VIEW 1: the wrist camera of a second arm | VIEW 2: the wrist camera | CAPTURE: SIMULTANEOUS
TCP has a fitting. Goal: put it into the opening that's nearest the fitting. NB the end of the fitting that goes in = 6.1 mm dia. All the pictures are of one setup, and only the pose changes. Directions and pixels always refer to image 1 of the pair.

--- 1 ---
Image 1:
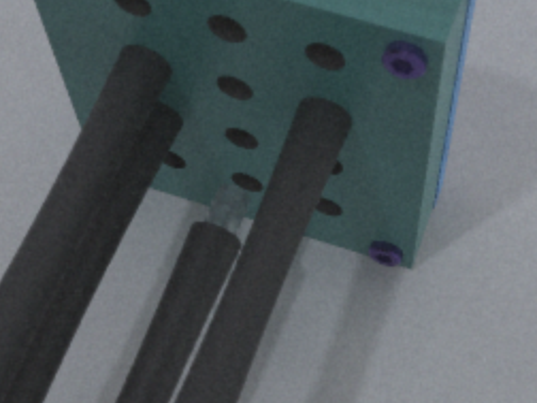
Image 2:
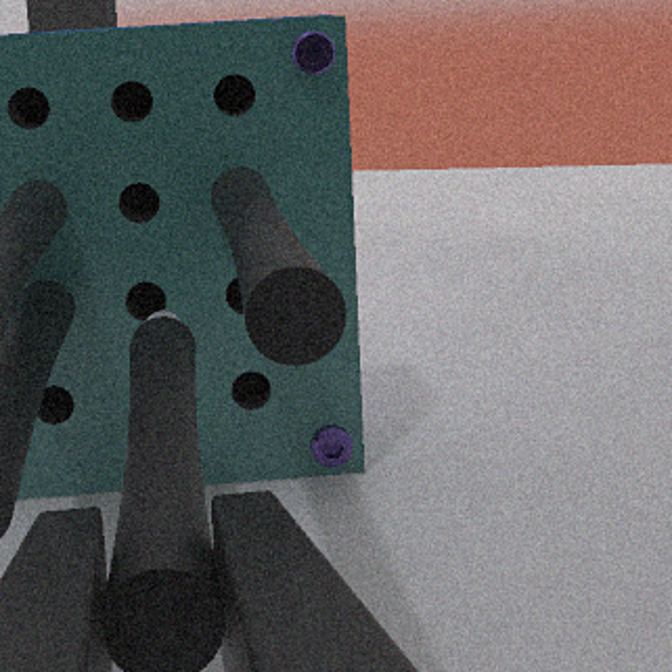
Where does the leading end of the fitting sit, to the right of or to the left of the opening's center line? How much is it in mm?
Right, 3.0 mm

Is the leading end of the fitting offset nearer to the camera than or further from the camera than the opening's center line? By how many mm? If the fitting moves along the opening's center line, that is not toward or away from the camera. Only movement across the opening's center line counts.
Further, 1.2 mm

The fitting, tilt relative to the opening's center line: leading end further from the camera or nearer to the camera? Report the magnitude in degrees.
0 degrees
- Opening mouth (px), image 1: (241, 138)
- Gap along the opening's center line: 9.8 mm

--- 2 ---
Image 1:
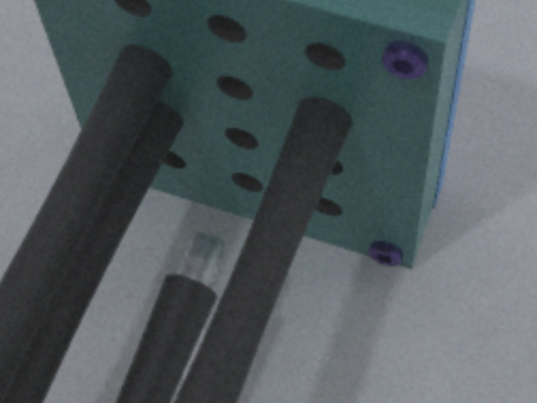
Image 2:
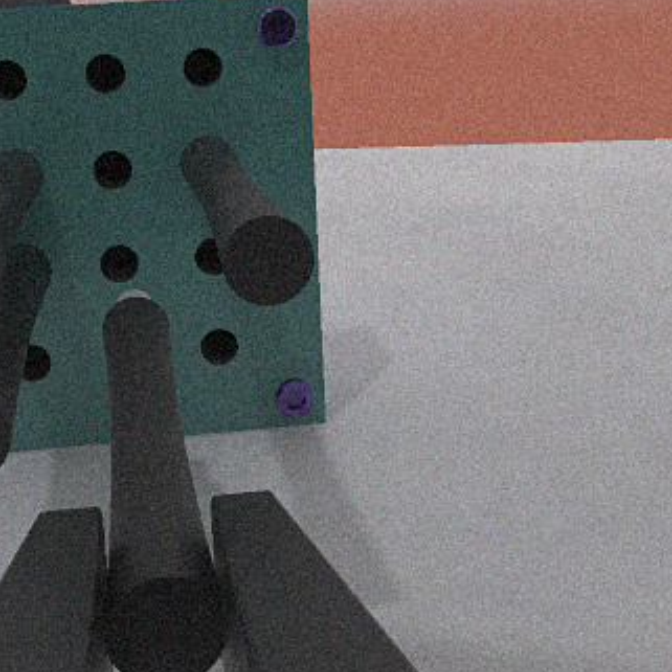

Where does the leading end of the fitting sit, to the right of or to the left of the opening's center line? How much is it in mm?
Right, 2.5 mm

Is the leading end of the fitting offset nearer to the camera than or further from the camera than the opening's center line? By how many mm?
Further, 1.4 mm

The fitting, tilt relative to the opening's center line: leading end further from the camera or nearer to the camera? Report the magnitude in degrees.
Nearer, 2 degrees
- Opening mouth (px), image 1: (241, 138)
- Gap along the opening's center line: 20.1 mm

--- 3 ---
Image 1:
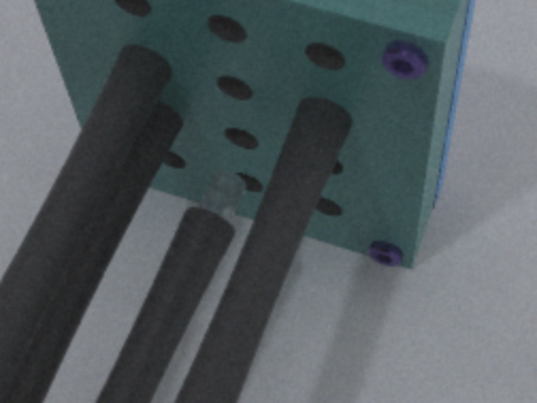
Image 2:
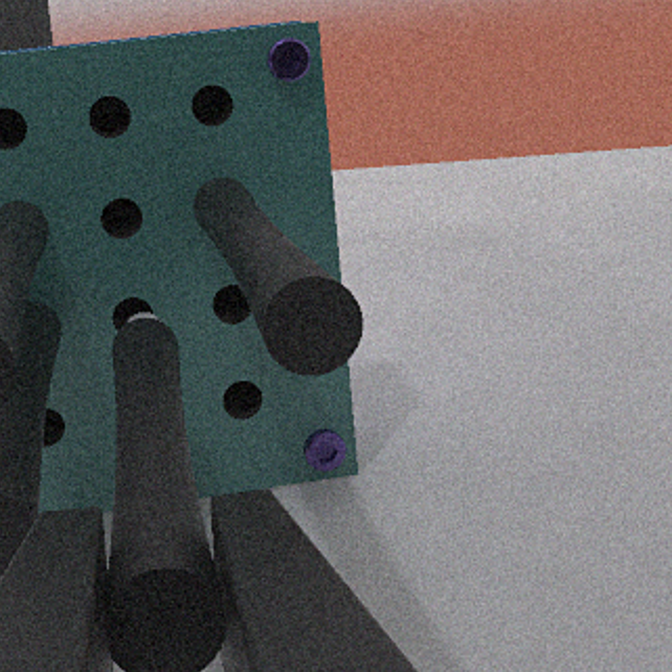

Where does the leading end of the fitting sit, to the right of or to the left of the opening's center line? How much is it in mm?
Right, 1.3 mm

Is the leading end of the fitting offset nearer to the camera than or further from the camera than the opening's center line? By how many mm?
Nearer, 0.4 mm

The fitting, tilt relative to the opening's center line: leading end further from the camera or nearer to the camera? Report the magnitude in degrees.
Nearer, 1 degree
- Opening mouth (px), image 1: (241, 138)
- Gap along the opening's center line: 8.6 mm

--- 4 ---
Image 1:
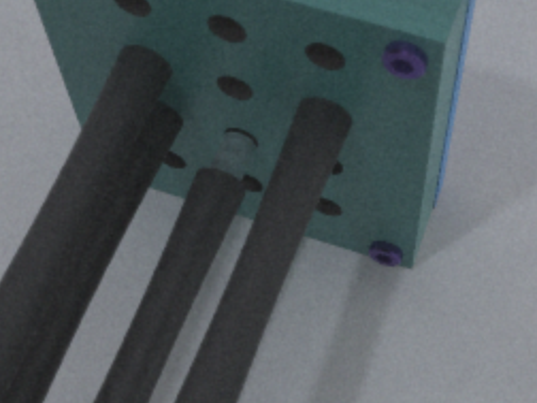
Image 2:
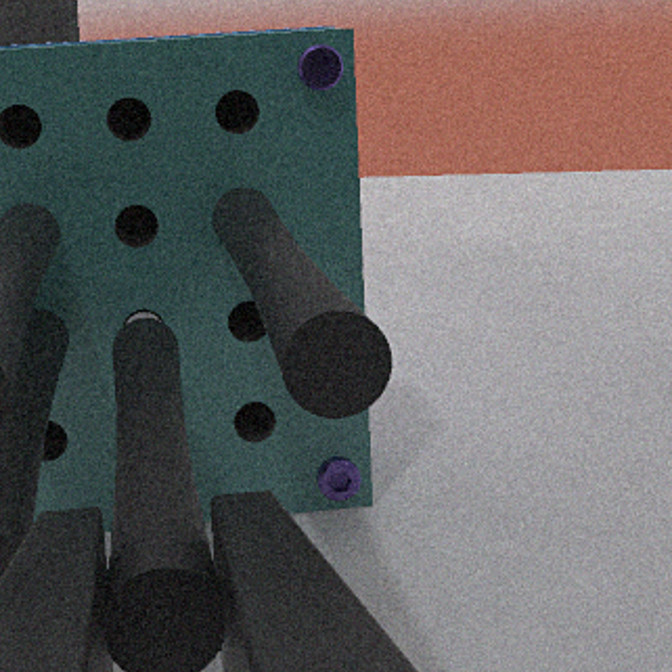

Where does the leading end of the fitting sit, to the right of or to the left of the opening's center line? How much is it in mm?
0.0 mm

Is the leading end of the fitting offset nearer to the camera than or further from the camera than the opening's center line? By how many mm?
0.0 mm

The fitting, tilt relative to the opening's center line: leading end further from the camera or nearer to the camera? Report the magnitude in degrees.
0 degrees
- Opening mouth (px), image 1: (241, 138)
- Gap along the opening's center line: 0.6 mm
